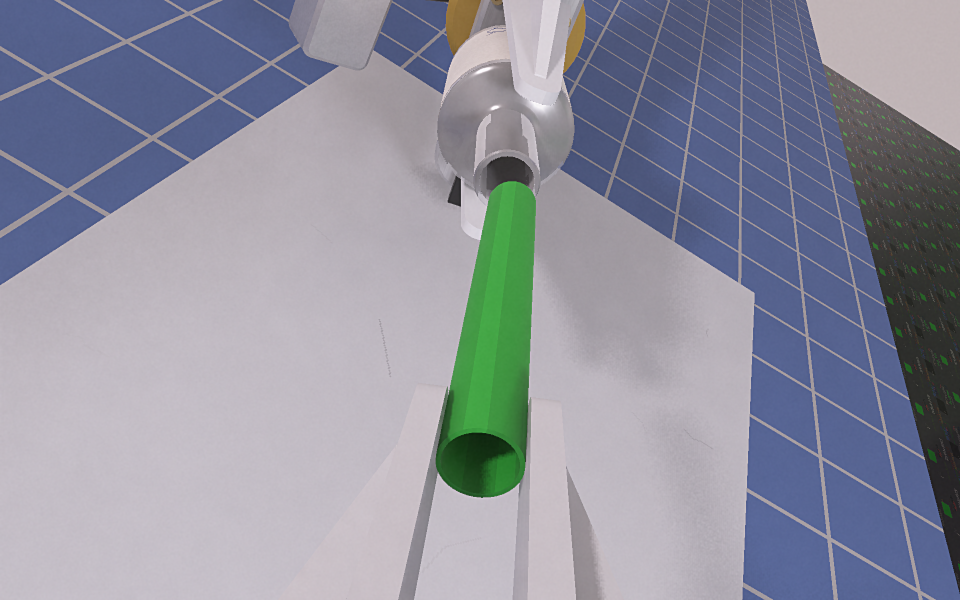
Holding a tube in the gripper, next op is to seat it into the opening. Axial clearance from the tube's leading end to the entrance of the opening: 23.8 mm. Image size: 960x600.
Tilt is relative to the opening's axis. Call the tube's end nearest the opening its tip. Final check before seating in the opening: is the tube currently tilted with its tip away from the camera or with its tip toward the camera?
It is tilted with its tip 4° away from the camera.
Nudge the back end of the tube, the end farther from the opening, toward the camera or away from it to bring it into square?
Away from it
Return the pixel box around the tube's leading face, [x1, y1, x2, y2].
[488, 181, 536, 226]
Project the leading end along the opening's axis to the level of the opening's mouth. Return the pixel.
[510, 161]
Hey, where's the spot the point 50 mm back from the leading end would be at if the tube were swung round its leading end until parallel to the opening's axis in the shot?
[517, 346]
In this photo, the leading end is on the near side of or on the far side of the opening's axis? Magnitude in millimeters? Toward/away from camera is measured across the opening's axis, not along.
near side, 5.2 mm
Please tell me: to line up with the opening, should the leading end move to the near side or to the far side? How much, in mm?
far side, 5.2 mm
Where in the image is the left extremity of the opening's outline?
[479, 183]
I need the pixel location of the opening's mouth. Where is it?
[506, 182]
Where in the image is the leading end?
[512, 204]
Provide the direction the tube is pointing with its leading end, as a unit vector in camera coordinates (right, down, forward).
[0.09, -0.48, 0.87]
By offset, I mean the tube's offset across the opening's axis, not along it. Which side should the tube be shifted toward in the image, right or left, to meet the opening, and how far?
Left, 1.0 mm
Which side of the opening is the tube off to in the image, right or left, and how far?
Right, 1.0 mm
